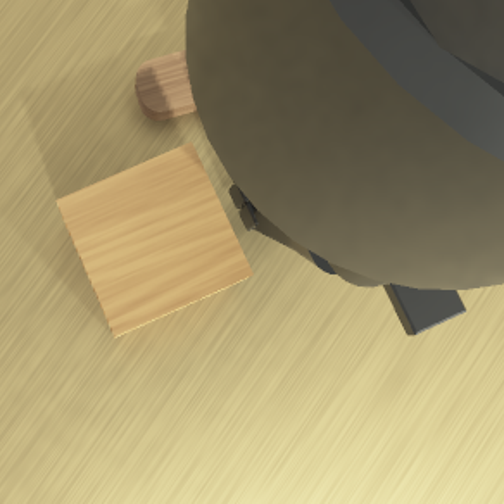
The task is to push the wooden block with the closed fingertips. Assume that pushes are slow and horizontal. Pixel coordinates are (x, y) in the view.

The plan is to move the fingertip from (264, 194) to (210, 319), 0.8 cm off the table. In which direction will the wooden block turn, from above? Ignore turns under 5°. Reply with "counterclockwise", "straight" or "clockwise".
clockwise
